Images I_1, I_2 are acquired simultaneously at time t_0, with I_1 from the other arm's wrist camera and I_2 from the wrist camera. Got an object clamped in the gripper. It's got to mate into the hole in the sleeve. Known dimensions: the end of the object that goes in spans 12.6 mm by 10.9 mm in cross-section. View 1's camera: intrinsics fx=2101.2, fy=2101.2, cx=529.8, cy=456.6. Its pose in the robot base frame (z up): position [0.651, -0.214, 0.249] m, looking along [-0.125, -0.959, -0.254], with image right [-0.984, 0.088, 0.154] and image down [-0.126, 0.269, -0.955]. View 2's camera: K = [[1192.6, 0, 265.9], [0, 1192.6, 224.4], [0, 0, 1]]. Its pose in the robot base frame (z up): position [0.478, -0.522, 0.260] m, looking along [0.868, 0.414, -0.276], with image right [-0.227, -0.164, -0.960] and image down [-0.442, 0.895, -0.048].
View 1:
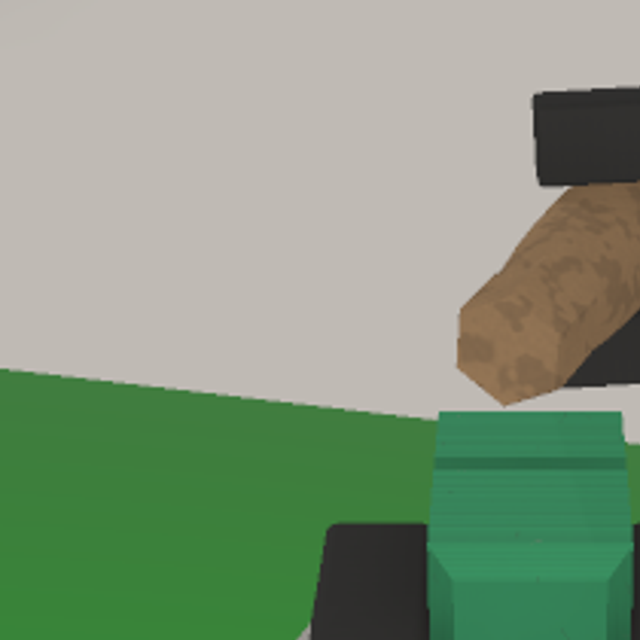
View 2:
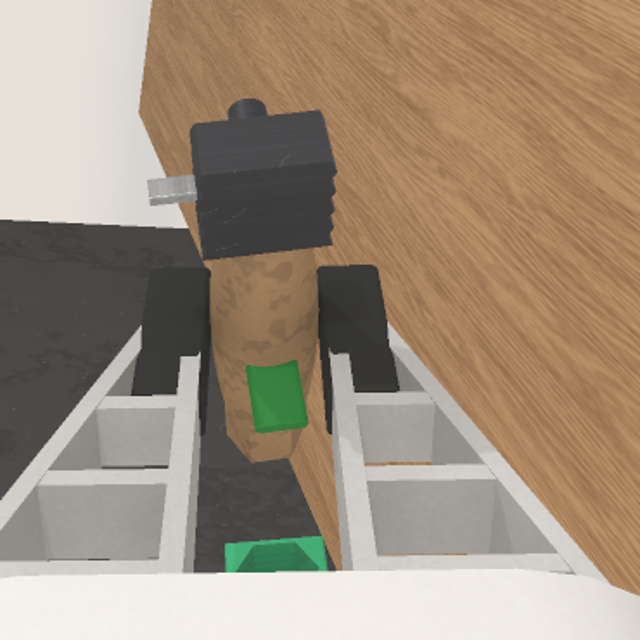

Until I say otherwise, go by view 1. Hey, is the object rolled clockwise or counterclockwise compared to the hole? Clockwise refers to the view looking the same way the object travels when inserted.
counterclockwise
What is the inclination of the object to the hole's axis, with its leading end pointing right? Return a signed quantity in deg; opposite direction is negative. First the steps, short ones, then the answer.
Leading end at (507, 351)
30 mm back along its center line: (605, 246)
If it were straight, that would be at (509, 234)
The difference has a component of 95.8 px right
At about 9.07 px/mm, that's 95.8 / 9.07 = 10.6 mm
Its rear end leans asin(10.6 / 30) = 21° that way, so its leading end points left
So: -21
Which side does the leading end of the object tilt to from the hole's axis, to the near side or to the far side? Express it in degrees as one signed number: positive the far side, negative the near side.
-1
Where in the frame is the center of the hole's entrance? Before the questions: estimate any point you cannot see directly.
(530, 499)
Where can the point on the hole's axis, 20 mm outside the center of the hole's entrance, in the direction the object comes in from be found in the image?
(530, 395)
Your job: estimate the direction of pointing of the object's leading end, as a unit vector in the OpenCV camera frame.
[-0.35, 0.43, -0.83]
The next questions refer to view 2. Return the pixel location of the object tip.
(266, 431)
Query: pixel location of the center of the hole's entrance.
(276, 571)
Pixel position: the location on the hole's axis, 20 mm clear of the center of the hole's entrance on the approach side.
(271, 483)
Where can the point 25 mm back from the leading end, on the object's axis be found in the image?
(264, 345)
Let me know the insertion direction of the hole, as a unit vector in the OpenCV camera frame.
[0.05, 0.86, 0.51]
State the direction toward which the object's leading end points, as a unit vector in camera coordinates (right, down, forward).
[0.01, 0.63, 0.78]
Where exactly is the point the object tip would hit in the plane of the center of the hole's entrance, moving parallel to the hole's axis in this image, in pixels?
(274, 561)
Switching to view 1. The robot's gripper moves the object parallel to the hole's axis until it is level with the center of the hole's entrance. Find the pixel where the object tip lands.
(503, 497)
